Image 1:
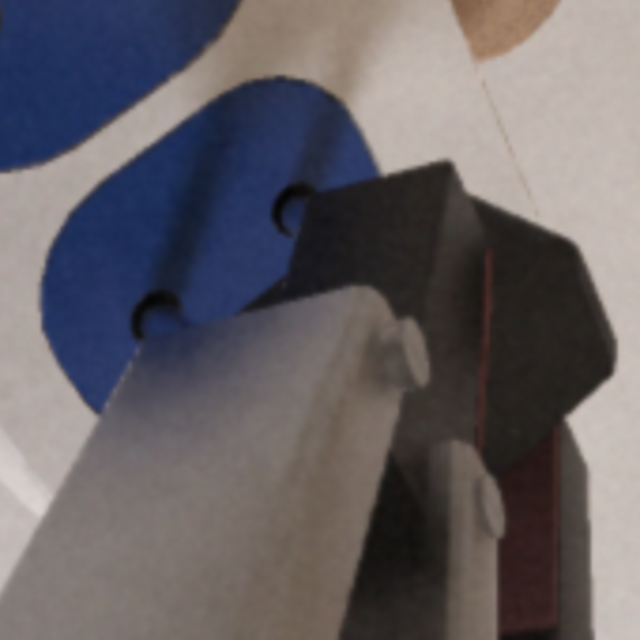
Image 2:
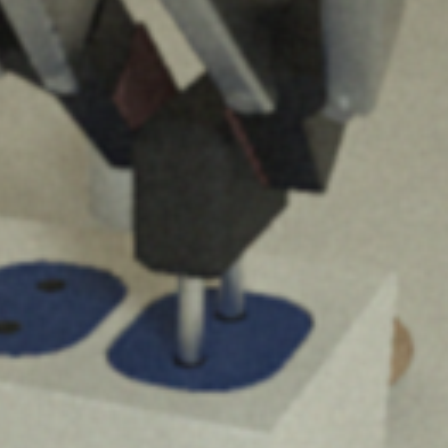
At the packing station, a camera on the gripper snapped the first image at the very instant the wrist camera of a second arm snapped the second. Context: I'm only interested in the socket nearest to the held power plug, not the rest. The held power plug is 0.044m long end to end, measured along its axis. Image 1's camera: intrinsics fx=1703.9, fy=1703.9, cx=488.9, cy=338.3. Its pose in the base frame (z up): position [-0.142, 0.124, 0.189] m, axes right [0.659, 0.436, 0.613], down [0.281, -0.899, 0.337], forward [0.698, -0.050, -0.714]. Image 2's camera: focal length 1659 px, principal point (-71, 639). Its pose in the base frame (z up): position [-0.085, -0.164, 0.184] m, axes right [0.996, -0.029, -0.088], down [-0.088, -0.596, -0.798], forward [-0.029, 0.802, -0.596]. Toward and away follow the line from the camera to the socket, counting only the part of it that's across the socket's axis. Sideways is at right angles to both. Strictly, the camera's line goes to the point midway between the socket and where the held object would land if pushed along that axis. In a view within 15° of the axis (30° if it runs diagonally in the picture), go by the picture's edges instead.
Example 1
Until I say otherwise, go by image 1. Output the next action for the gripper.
It's lined up and straight, so guide it straight in.
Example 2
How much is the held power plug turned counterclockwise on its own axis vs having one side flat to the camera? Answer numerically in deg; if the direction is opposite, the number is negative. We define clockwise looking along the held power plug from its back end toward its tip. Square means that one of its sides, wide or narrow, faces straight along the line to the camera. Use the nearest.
-24
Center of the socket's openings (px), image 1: (227, 262)
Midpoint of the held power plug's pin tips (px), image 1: (228, 266)
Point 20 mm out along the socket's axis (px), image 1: (331, 326)
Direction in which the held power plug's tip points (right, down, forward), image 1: [-0.61, -0.34, 0.72]
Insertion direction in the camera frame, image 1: [-0.61, -0.34, 0.71]
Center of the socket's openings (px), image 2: (209, 336)
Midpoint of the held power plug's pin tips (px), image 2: (211, 336)
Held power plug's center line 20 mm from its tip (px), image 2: (212, 232)
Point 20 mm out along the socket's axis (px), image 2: (211, 232)
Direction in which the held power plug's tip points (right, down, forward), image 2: [0.09, 0.80, 0.59]
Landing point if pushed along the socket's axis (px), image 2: (211, 337)
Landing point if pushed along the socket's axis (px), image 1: (227, 265)
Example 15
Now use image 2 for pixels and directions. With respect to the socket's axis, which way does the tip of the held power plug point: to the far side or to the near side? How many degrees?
0°
